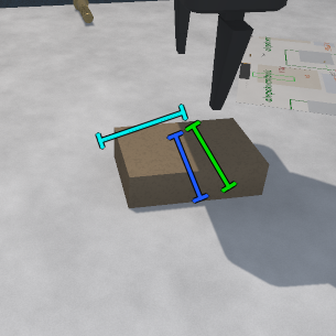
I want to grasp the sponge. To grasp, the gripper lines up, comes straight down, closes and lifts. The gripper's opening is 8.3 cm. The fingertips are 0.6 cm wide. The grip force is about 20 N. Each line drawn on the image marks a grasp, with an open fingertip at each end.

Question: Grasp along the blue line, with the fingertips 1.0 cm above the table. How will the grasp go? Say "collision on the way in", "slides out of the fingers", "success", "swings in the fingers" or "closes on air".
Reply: success
